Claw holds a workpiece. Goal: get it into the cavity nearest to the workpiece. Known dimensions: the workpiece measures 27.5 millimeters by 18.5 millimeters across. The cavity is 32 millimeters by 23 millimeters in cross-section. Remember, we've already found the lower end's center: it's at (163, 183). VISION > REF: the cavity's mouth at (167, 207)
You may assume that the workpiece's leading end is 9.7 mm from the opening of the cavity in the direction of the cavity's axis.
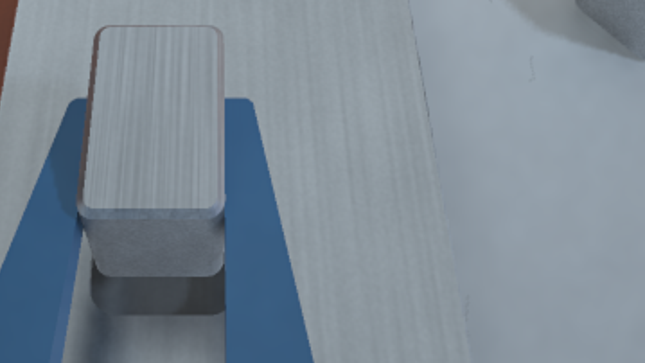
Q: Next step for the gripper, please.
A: It's lined up and straight, so slide it straight in.

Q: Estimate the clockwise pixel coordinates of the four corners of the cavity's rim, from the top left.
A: (104, 114), (236, 114), (240, 315), (86, 315)

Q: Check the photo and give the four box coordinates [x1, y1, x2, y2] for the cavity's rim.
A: [86, 114, 240, 315]

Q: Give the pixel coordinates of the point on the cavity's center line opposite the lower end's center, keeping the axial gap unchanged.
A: (164, 183)

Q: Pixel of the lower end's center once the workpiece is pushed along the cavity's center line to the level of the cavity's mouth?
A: (166, 206)
